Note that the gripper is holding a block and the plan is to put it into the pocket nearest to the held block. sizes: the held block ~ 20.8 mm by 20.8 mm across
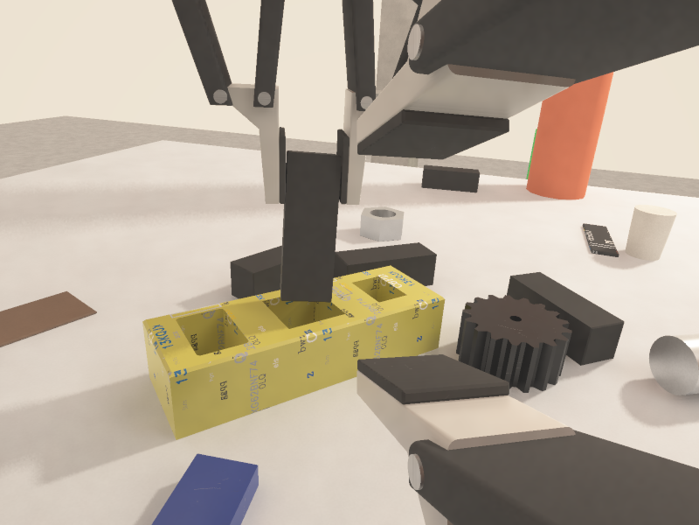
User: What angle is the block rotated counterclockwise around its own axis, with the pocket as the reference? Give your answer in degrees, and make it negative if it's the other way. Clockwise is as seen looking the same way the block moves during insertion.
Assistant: -25
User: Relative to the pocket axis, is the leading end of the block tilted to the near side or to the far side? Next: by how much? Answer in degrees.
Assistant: near side, 9°
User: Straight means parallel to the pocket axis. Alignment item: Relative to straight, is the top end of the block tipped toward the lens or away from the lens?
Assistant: The top end is tipped 9° away from the lens.
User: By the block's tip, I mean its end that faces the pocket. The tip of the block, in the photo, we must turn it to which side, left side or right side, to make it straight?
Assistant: right
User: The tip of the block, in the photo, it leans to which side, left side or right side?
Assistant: left
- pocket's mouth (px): x=303, y=307
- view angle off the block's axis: 72°
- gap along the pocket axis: 6.4 mm
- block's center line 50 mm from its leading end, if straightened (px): x=306, y=179
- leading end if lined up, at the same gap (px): x=303, y=294
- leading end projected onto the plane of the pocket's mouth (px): x=304, y=307
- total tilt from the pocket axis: 9°
